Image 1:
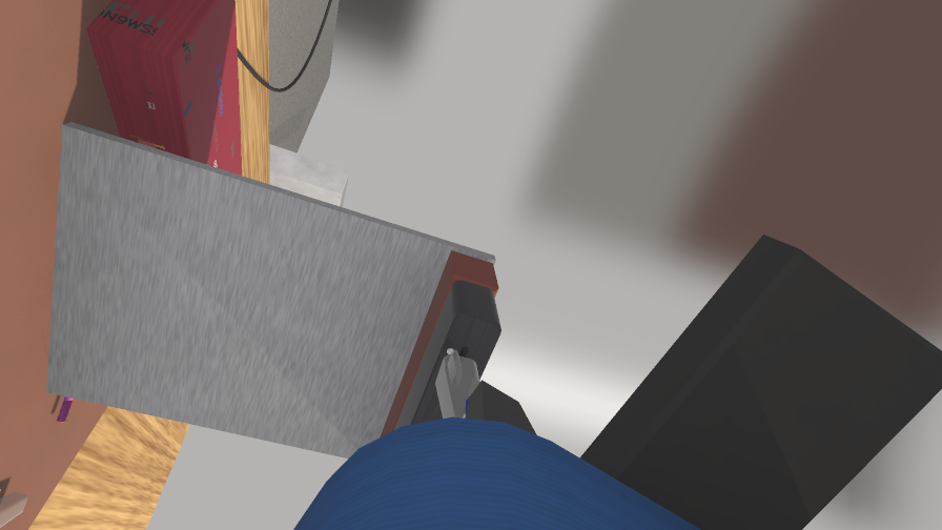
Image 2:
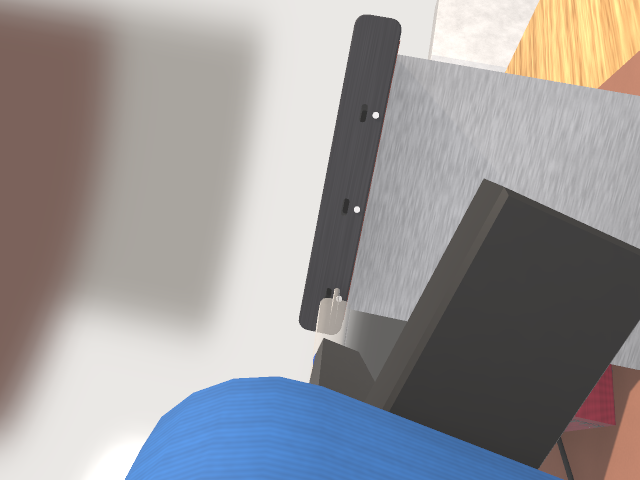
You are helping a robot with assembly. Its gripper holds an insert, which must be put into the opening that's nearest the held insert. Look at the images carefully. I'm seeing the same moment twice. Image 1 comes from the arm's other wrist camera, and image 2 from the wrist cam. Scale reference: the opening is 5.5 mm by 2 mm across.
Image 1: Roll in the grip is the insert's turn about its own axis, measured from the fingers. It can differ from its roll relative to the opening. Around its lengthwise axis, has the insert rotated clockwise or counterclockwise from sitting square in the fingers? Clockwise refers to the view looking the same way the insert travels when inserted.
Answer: counterclockwise
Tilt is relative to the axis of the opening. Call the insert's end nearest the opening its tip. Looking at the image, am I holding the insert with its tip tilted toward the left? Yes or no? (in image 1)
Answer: Yes
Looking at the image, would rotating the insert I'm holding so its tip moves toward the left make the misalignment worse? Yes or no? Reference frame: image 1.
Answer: Yes
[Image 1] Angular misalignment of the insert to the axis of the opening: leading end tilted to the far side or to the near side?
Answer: far side
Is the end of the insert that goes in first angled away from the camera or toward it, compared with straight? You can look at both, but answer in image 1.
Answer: away
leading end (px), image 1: [452, 358]
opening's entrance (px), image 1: [463, 354]
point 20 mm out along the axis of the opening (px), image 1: [467, 400]
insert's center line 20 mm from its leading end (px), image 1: [458, 387]
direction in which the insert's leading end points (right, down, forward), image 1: [-0.11, -0.18, 0.98]
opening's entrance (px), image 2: [327, 296]
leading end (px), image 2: [336, 295]
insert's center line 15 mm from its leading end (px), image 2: [333, 319]
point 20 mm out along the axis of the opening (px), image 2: [321, 313]
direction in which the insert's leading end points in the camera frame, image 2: [0.09, -0.36, 0.93]
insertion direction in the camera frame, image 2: [0.09, -0.12, 0.99]
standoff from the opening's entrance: 1.3 mm
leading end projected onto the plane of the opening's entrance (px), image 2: [336, 294]
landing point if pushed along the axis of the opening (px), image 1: [452, 355]
